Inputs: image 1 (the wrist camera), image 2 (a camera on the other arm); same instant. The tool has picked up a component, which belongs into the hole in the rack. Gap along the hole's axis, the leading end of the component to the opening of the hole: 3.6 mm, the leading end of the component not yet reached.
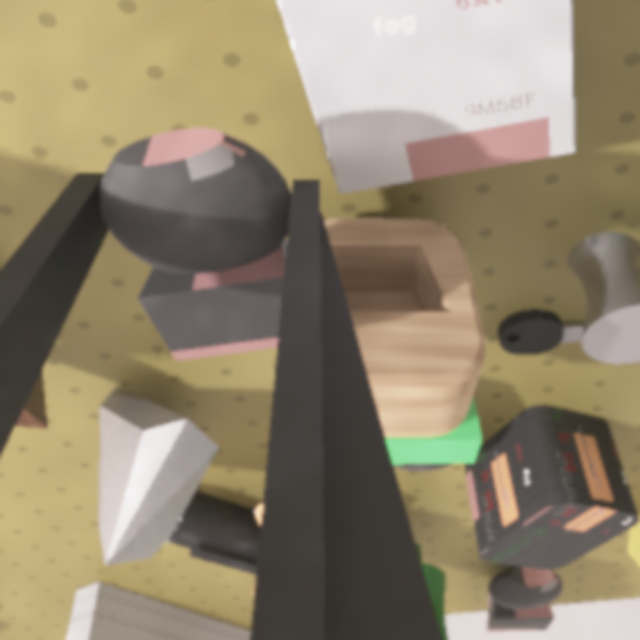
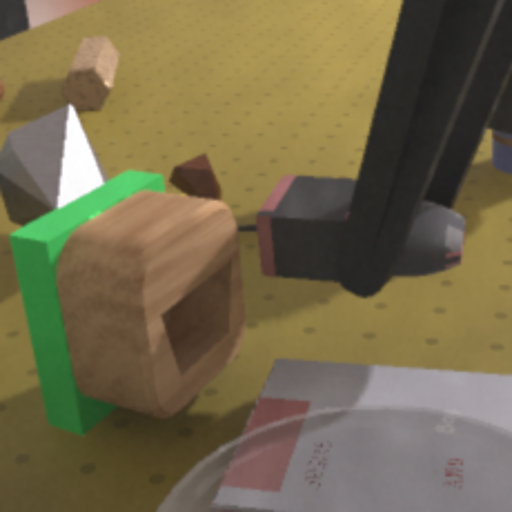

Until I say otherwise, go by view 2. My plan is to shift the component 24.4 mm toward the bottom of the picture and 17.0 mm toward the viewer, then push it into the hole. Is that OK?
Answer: Not yet. Swing the component's tail end 6 deg toward the bottom of the picture and 15 deg toward the viewer, pivoting on its tip. Then make that move, and guide it straight in.
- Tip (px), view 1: (250, 316)
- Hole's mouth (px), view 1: (379, 276)
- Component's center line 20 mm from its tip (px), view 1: (218, 250)
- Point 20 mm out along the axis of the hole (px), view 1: (387, 214)
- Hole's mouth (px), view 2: (202, 320)
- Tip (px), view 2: (270, 226)
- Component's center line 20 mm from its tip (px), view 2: (352, 232)
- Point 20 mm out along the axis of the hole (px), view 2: (279, 337)
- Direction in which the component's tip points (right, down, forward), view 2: [-0.97, -0.07, 0.24]
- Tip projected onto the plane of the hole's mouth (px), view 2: (257, 224)
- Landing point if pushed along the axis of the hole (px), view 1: (250, 326)
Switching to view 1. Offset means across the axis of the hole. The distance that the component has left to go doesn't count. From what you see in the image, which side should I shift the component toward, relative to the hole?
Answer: The right
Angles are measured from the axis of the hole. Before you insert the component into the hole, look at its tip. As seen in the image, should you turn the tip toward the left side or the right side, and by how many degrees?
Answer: The left side, 15 degrees
